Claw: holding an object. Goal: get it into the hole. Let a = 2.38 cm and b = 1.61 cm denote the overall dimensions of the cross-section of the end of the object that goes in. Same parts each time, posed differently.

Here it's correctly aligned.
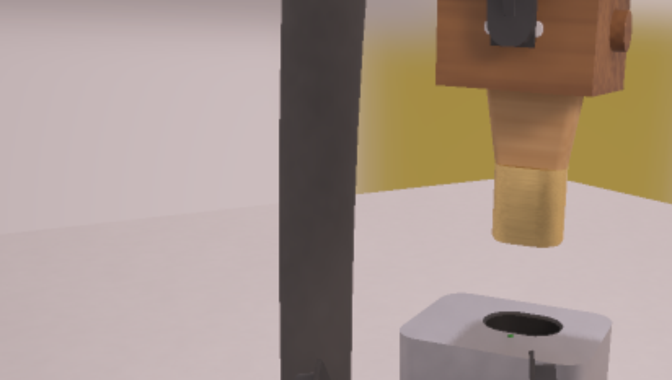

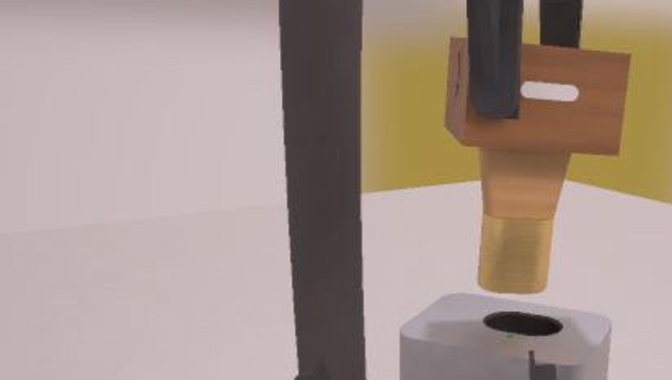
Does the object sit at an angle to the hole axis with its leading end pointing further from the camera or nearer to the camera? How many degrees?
0.5° nearer
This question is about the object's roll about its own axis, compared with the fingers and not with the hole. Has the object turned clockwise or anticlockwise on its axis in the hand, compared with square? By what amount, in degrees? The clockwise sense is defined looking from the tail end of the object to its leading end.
30.2° anticlockwise
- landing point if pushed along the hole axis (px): x=510, y=320

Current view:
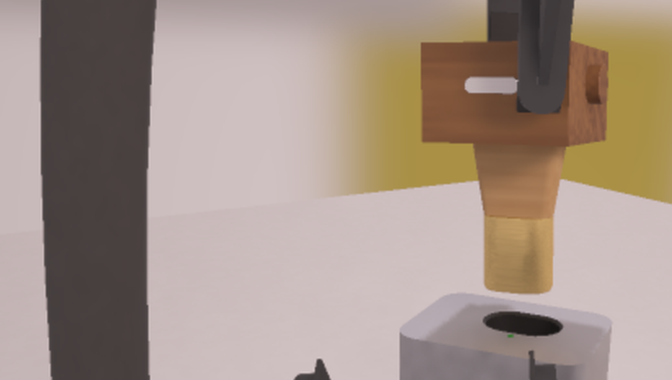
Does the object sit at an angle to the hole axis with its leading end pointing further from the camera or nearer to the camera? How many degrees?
4.7° nearer
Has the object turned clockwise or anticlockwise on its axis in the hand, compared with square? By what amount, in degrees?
30.0° clockwise
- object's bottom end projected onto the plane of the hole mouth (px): x=516, y=319

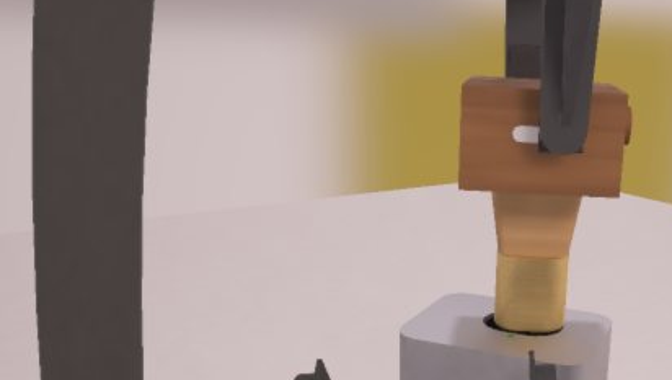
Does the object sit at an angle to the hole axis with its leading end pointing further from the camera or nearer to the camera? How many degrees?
0.8° further
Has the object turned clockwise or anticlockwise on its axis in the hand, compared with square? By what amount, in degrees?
11.3° clockwise
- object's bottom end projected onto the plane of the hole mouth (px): x=528, y=324

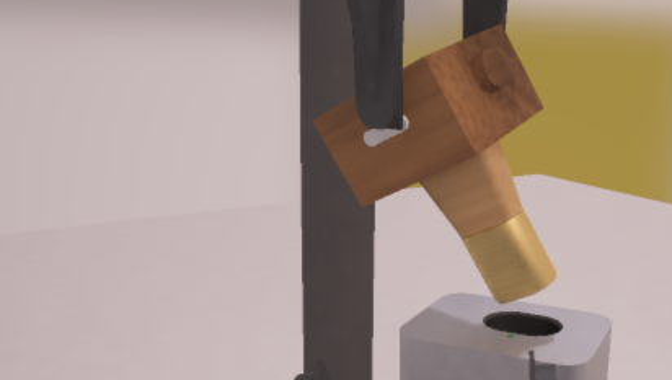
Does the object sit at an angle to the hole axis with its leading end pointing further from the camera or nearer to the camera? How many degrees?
0.2° nearer
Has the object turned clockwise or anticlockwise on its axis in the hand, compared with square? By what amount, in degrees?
3.2° clockwise
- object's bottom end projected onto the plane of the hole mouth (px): x=525, y=326

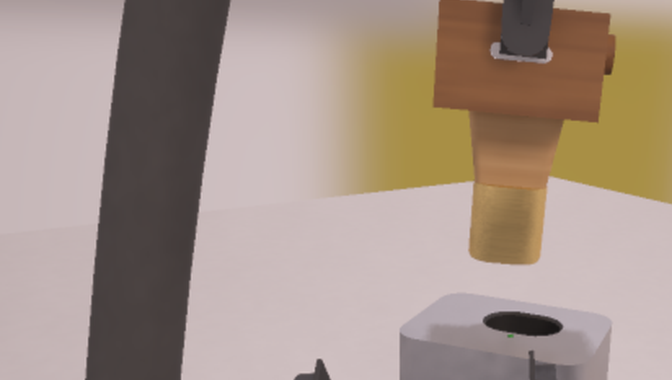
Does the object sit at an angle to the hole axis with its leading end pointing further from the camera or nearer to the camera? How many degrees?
0.9° further
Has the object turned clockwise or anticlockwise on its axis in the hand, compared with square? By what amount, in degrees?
0.9° clockwise
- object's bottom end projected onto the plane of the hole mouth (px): x=501, y=322

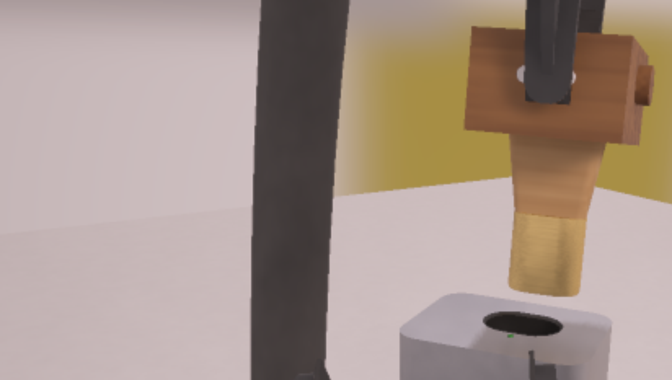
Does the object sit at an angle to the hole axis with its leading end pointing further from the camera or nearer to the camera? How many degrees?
6.9° nearer
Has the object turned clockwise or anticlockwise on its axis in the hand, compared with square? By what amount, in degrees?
2.5° clockwise
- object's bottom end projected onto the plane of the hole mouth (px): x=541, y=330

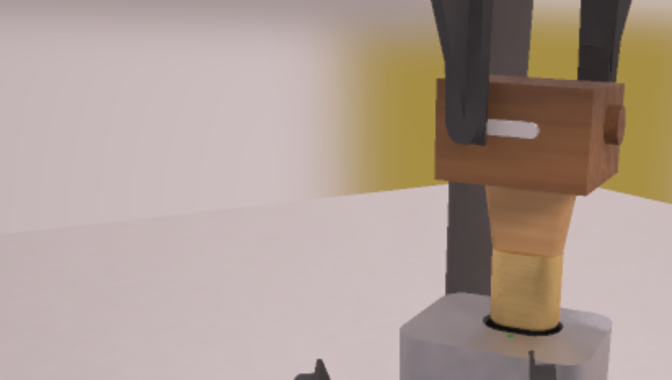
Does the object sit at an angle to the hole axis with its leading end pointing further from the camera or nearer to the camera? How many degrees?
0.0°
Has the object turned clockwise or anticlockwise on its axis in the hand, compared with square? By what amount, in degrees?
24.0° anticlockwise
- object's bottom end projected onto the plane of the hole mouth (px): x=524, y=323
